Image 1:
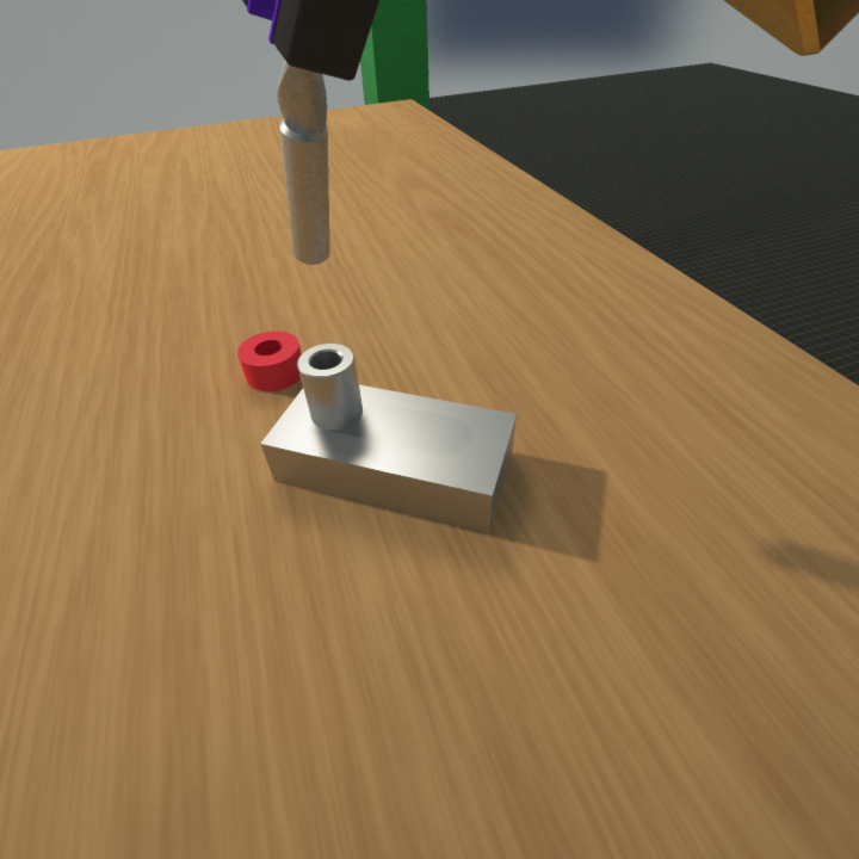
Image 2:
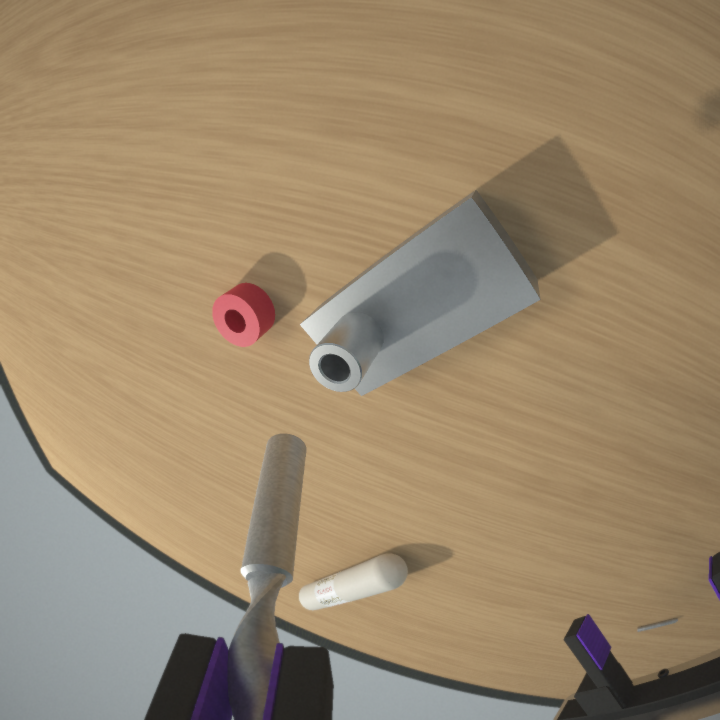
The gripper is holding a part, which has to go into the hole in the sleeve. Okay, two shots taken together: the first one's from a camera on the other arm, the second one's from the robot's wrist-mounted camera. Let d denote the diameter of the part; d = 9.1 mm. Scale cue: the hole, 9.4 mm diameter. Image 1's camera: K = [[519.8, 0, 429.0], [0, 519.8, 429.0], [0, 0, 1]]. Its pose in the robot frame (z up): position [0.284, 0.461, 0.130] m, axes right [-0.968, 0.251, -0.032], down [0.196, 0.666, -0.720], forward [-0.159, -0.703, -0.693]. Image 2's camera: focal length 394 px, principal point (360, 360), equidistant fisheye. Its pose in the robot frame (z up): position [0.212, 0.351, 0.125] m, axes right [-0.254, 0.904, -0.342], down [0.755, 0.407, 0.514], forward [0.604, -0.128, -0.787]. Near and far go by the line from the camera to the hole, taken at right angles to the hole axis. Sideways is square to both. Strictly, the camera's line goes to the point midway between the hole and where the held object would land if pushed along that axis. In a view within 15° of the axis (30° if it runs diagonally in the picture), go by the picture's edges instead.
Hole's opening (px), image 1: (325, 359)
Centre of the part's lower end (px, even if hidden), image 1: (311, 253)
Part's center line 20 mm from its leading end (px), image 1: (307, 184)
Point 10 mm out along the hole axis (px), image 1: (319, 330)
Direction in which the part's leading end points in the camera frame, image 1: [-0.15, 0.46, 0.87]
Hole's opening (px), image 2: (334, 369)
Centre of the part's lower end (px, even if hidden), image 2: (287, 445)
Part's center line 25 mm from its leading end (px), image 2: (271, 539)
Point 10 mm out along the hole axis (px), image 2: (320, 388)
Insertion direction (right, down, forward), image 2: [0.34, -0.51, 0.79]
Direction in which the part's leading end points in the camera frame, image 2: [-0.02, -0.54, 0.84]
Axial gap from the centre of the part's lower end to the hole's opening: 33.5 mm
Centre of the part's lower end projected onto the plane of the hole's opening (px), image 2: (342, 367)
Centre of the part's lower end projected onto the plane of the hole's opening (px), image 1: (333, 362)
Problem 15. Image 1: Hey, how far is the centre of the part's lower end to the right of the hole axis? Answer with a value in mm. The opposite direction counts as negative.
1.9
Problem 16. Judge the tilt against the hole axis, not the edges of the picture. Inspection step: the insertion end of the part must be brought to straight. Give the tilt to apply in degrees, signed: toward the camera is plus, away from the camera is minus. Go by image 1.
20°
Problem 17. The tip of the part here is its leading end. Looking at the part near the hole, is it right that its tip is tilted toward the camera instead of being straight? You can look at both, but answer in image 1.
No
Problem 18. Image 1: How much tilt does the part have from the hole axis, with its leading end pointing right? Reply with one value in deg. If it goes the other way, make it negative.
-6
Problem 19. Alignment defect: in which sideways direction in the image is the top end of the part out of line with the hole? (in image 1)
Right
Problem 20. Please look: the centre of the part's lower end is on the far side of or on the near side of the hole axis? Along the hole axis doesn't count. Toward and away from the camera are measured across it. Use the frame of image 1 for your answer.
Near side
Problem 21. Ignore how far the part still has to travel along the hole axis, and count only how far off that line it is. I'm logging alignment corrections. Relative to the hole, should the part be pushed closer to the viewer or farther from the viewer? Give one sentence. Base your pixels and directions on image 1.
It should be pushed farther from the viewer.
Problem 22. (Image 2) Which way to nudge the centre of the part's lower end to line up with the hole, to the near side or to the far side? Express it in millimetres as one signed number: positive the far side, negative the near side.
2.4
